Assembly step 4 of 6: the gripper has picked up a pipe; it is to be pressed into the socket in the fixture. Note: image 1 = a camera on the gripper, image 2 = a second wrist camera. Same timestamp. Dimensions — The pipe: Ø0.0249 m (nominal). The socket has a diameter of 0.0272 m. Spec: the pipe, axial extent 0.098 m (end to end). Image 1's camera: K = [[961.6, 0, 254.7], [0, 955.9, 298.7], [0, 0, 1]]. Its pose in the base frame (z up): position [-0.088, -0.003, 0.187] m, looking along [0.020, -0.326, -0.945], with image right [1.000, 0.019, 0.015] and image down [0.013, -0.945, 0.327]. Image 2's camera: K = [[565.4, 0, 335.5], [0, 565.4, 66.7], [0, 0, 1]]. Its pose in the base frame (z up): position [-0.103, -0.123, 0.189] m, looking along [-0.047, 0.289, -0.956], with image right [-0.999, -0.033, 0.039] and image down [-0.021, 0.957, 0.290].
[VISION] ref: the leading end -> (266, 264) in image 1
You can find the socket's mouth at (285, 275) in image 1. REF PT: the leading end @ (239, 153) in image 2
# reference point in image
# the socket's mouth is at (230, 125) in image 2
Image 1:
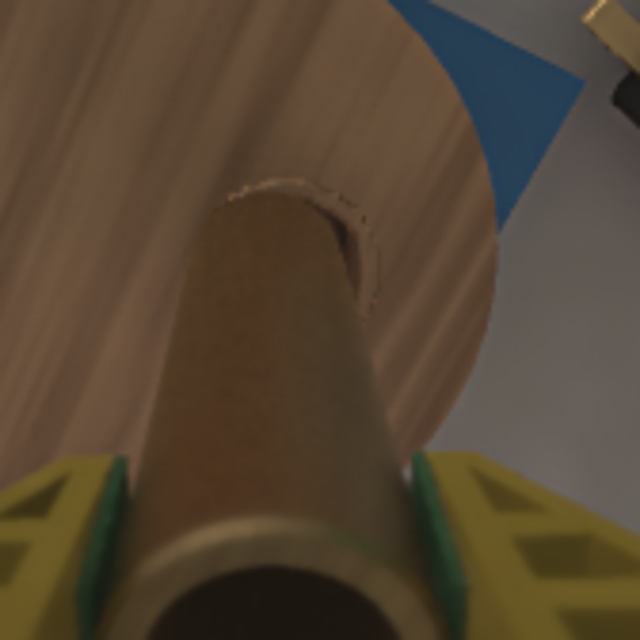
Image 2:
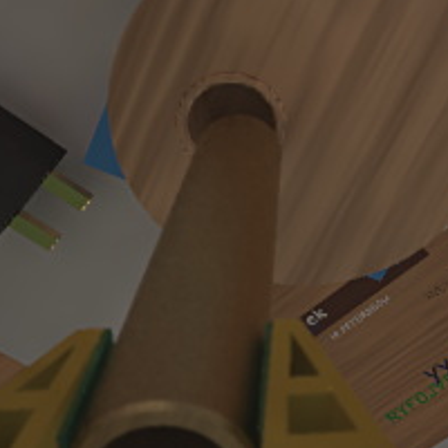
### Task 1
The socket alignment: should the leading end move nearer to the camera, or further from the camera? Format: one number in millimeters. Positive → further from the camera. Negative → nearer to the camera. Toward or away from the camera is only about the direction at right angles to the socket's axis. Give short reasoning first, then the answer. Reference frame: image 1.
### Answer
Image 1: leading end at (266, 264), socket at (285, 275)
Image 2: leading end at (239, 153), socket at (230, 125)
Let g be the gap along the axis, d the offset away from image 1's camera, and s the offset to the right in image 1
s ≈ -3.1 mm
In image 1 it looks -2.2 mm out along the axis: 0.31 g + 0.95 d + 0.03 s = -2.2
In image 2 it looks 7.0 mm out along the axis: 0.41 g - 0.81 d + 0.42 s = 7.0
Solving: g = 9.6 mm, d = -5.4 mm
Final answer: +5.4
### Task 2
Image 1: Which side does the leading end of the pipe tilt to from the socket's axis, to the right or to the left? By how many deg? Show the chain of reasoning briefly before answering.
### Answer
Leading end at (266, 264)
50 mm back along its center line: (268, 390)
If it were straight, that would be at (277, 390)
The difference has a component of 9.0 px to the left
At about 8.65 px/mm, that's 9.0 / 8.65 = 1.0 mm
Its tail end leans asin(1.0 / 50) = 1° that way, so its leading end points to the right
Final answer: Right, 1°
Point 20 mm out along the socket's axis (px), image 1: (291, 313)
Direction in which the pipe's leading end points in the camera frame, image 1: [0.01, -0.33, 0.94]
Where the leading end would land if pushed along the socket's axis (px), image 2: (243, 140)
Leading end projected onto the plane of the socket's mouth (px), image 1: (264, 248)
